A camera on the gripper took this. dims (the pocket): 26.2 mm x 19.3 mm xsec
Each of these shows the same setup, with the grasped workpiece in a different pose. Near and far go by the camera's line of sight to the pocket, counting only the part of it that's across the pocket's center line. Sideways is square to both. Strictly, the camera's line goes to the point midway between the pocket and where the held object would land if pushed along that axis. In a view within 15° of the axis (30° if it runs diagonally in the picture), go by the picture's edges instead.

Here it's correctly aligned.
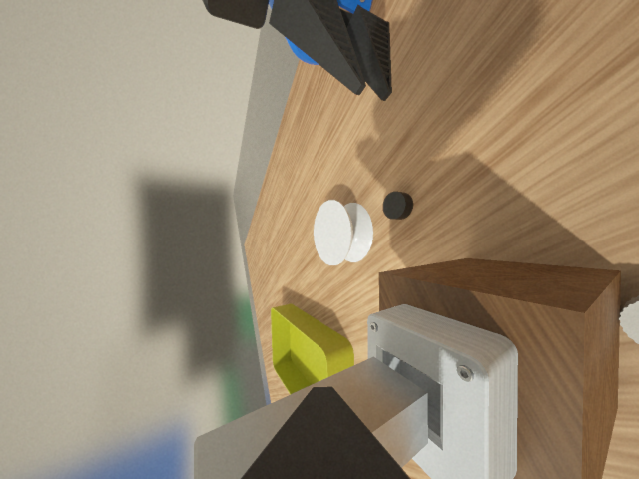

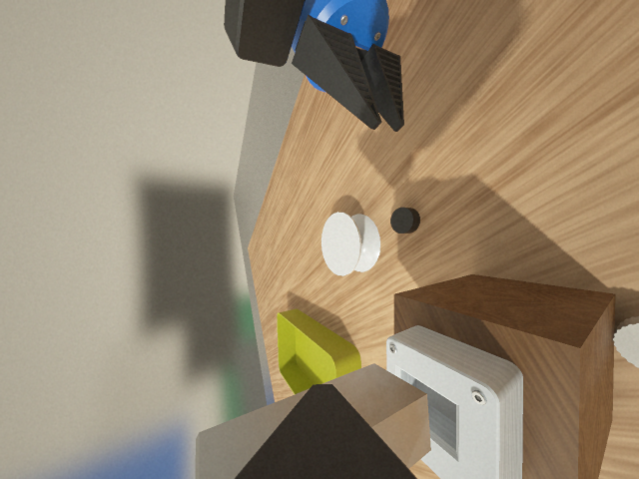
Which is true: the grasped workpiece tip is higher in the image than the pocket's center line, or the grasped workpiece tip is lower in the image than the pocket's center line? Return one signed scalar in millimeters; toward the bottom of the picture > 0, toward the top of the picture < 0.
-6.0
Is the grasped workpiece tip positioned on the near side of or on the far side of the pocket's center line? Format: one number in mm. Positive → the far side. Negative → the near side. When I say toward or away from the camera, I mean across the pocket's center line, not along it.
-13.8
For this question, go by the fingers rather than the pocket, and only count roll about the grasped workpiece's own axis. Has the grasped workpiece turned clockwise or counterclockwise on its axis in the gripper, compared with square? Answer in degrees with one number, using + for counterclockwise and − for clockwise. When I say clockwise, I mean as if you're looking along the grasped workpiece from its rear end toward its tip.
6
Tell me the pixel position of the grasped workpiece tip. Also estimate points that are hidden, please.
(400, 399)
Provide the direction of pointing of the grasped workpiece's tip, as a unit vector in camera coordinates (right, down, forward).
[0.86, 0.01, 0.50]

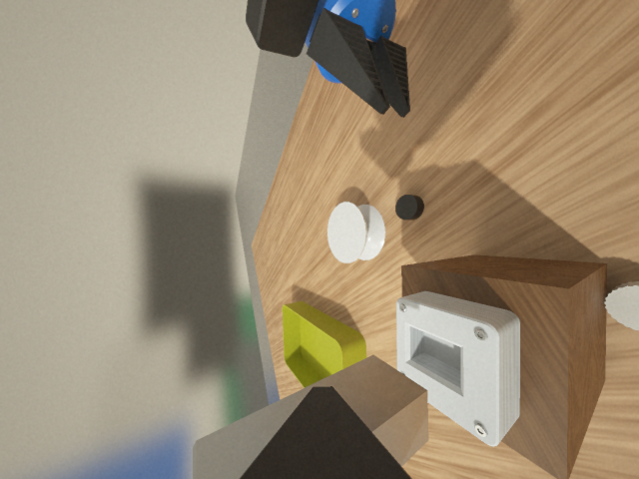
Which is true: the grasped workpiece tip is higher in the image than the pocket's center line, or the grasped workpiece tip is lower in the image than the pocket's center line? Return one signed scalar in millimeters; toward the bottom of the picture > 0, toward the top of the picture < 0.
5.2
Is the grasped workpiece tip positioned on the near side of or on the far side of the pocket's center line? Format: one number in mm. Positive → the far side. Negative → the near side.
-5.5
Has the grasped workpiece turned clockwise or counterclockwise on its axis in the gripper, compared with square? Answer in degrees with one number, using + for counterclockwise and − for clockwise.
0
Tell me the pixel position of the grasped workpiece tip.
(399, 391)
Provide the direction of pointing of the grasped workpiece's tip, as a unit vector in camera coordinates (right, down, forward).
[0.85, -0.06, 0.52]

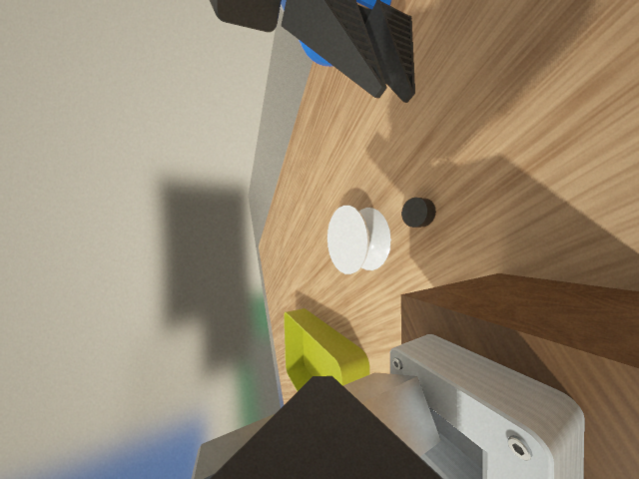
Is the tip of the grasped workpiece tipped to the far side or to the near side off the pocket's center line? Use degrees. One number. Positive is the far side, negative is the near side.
-1
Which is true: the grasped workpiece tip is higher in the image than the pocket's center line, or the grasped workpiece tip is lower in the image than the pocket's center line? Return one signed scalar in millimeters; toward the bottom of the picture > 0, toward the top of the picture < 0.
-14.0
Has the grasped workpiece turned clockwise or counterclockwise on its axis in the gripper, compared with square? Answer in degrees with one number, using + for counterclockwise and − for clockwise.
28
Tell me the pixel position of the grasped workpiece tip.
(404, 400)
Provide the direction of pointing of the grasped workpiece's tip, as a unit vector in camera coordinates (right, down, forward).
[0.89, -0.03, 0.45]

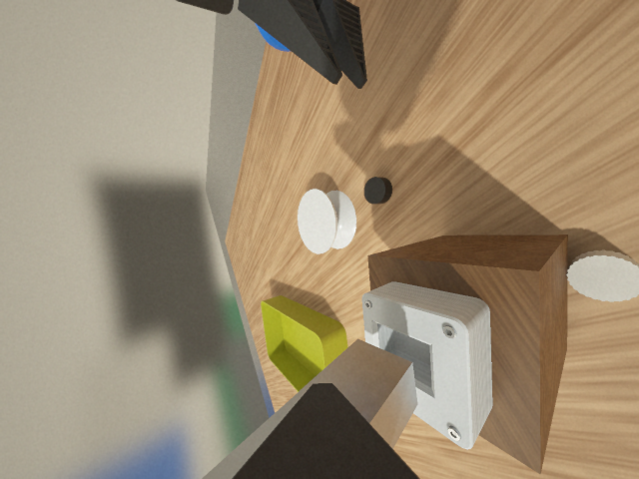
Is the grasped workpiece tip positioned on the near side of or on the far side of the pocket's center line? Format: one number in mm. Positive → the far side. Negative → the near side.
-2.3
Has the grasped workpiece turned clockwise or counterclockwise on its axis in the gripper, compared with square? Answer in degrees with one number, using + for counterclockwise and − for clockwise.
1
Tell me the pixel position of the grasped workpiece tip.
(386, 367)
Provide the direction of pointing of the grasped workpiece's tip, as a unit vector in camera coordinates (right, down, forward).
[0.73, -0.23, 0.65]
